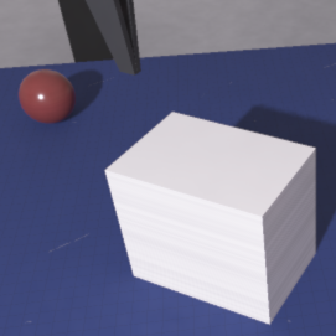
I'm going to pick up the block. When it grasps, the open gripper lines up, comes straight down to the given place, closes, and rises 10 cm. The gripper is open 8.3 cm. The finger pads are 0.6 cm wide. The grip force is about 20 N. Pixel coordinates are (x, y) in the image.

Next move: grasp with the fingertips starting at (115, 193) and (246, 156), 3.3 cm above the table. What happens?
It slips out as the fingers close.
